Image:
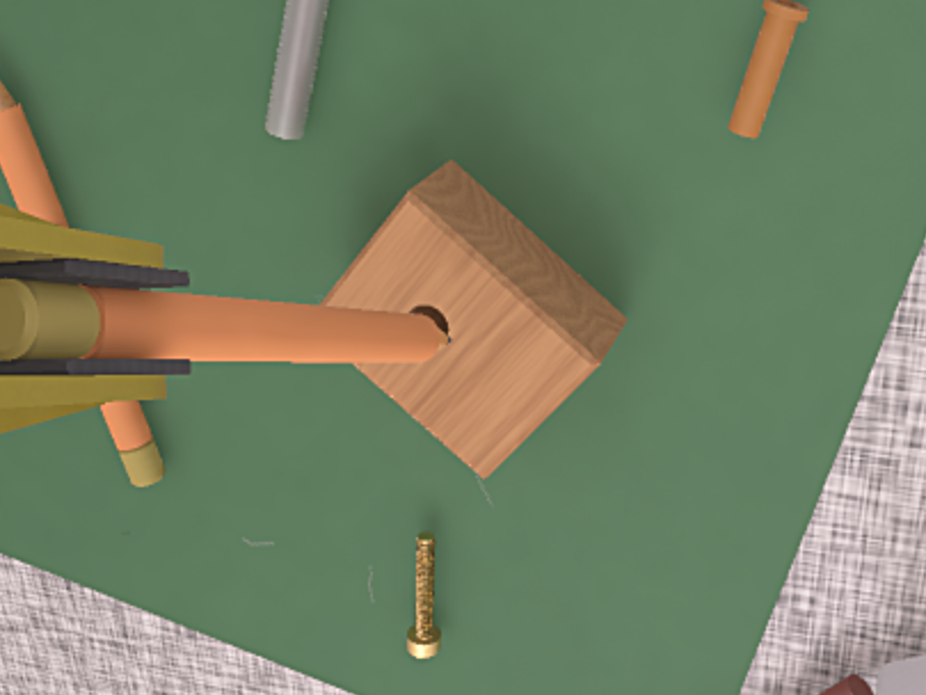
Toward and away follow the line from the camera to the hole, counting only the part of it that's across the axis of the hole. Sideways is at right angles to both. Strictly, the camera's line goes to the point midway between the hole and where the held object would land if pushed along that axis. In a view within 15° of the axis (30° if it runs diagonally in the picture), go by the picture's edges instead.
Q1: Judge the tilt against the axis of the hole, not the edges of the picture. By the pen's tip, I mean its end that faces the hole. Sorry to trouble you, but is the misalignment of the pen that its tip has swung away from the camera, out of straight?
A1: Yes
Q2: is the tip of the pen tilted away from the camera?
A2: yes
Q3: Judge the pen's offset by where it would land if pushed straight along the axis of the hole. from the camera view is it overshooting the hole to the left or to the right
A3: to the right
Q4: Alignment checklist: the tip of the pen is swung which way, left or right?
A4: right
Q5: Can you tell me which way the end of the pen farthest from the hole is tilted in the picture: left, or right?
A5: Left
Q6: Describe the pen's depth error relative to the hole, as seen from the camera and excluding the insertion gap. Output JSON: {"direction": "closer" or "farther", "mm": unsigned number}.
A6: {"direction": "closer", "mm": 7.3}
